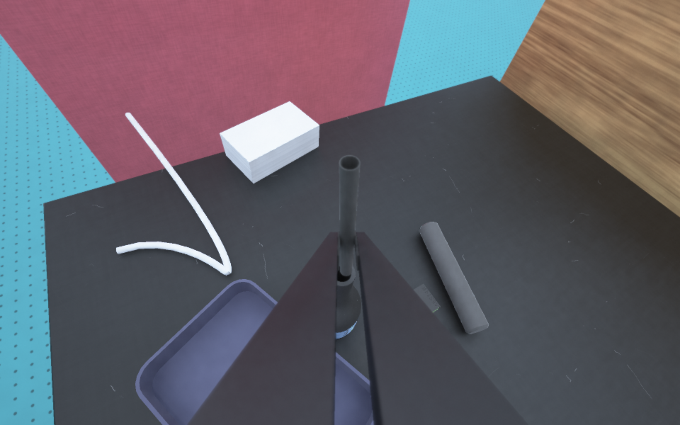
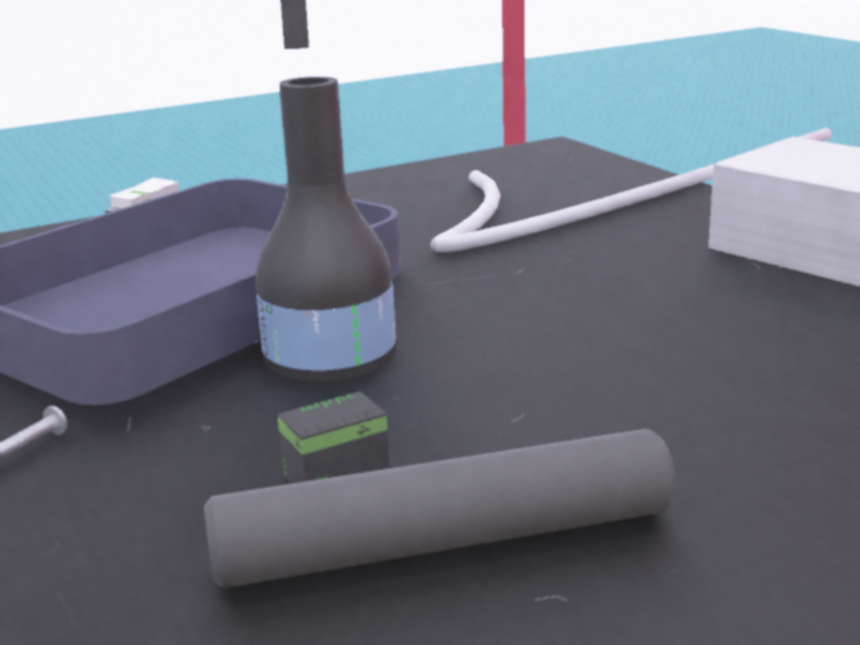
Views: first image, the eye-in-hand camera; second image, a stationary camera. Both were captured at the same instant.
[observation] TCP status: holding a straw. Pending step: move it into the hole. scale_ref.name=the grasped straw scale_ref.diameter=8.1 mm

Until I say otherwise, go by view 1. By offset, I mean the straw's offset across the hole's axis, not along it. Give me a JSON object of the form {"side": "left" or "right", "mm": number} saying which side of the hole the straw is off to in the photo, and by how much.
{"side": "right", "mm": 2.2}

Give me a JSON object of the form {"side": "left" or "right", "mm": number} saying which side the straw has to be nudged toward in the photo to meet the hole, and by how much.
{"side": "left", "mm": 2.2}

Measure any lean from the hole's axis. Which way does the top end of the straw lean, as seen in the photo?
Left

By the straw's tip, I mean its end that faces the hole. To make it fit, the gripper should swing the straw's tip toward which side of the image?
Left

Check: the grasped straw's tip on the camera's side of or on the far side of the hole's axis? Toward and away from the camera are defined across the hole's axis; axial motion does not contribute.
Camera's side

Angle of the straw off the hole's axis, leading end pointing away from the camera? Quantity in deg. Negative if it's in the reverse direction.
1
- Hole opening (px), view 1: (341, 272)
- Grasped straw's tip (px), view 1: (346, 270)
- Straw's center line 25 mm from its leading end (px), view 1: (346, 252)
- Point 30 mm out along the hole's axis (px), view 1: (346, 252)
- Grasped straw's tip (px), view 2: (296, 48)
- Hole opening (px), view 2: (308, 81)
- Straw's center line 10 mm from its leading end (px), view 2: (294, 14)
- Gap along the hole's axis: 10.3 mm
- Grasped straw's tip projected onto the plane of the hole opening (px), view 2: (299, 82)
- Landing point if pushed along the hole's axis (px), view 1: (344, 276)
